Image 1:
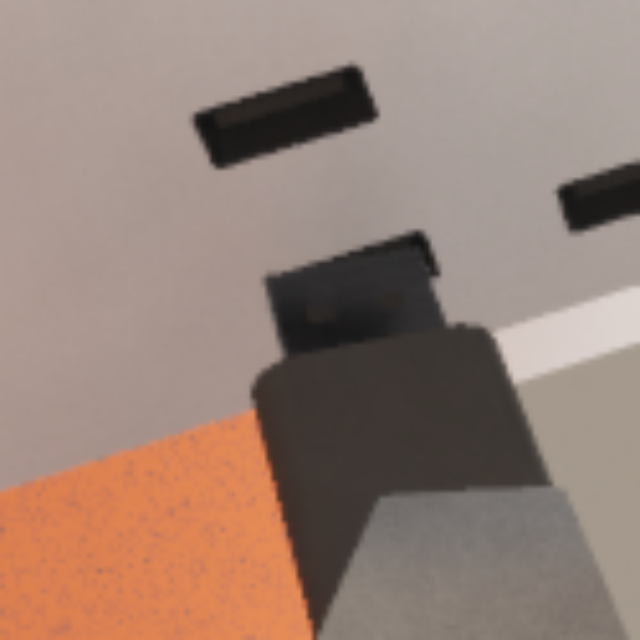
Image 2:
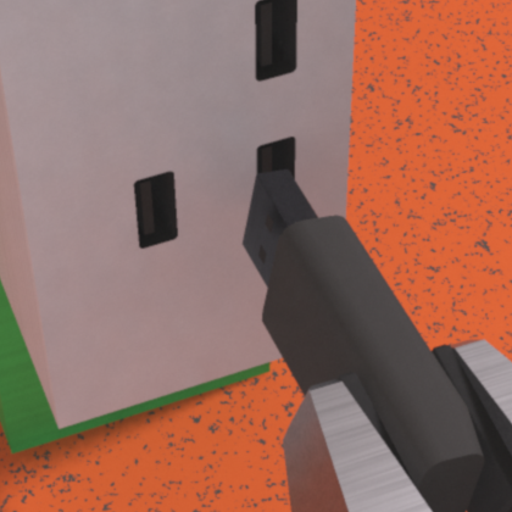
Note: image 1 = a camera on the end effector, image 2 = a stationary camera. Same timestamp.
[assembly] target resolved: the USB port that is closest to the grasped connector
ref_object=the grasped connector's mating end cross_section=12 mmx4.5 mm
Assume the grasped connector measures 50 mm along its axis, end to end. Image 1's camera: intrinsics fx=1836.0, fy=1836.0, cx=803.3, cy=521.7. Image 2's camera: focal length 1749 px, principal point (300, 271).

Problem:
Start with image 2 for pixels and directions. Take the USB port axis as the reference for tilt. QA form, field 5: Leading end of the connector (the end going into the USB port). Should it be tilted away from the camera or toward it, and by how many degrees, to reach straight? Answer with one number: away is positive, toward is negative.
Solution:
-2.3°

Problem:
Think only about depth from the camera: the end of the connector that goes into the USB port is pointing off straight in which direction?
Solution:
Away from the camera

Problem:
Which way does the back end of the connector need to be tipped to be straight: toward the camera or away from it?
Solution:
The back end needs to be tipped away from the camera.

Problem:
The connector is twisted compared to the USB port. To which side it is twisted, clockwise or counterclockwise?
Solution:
Clockwise

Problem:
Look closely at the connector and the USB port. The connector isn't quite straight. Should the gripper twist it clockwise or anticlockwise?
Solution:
anticlockwise

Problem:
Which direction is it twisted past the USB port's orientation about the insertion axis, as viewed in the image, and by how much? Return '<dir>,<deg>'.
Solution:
clockwise,11.3

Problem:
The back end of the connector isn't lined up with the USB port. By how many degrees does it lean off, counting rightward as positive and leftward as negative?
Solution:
+2.2°

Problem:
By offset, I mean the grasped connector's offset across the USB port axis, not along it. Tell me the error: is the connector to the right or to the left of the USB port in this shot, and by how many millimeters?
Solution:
To the left, 3 millimeters
